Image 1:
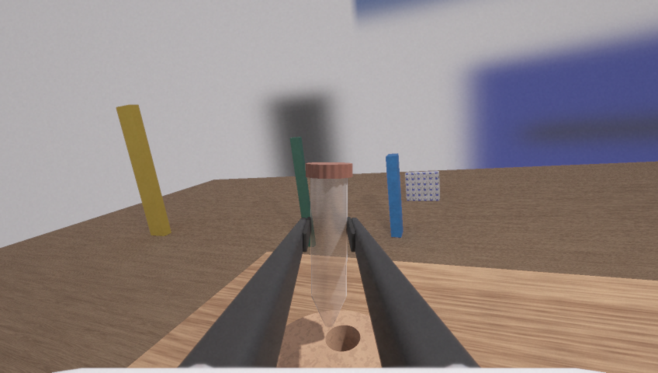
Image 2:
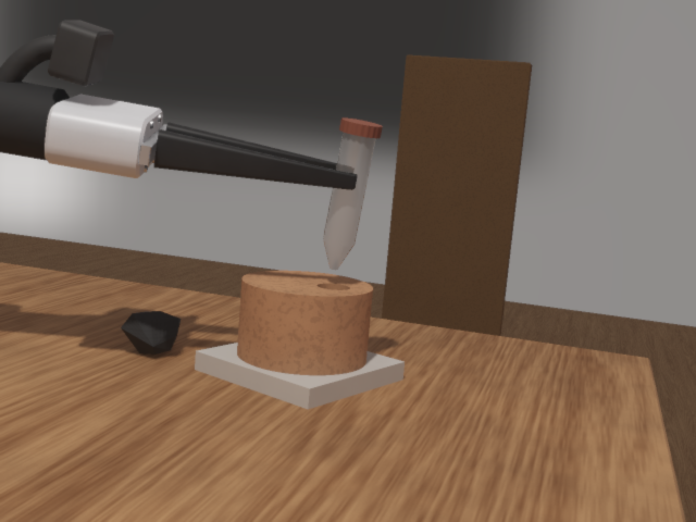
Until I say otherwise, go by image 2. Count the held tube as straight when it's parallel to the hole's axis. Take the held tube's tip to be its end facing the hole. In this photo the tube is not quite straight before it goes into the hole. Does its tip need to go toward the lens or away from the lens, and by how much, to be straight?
Toward the lens, 6°
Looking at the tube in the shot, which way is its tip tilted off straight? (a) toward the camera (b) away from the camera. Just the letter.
b
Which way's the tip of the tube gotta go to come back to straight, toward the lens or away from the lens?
Toward
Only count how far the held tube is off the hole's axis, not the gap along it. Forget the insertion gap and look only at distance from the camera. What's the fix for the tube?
Move it toward the camera.
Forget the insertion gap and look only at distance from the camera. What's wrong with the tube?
Too far from the camera.
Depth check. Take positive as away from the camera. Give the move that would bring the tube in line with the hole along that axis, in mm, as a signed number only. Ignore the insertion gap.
-7.2
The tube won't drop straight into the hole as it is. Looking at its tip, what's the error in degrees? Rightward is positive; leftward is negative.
-6°
